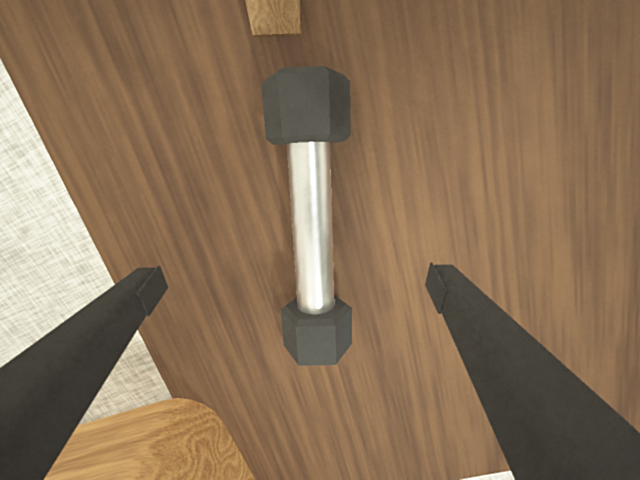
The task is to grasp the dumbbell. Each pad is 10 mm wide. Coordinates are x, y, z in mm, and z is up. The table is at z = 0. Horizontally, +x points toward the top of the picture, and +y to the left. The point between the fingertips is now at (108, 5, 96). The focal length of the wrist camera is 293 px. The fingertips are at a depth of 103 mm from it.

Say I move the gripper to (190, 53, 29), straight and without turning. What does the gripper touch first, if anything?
The dumbbell
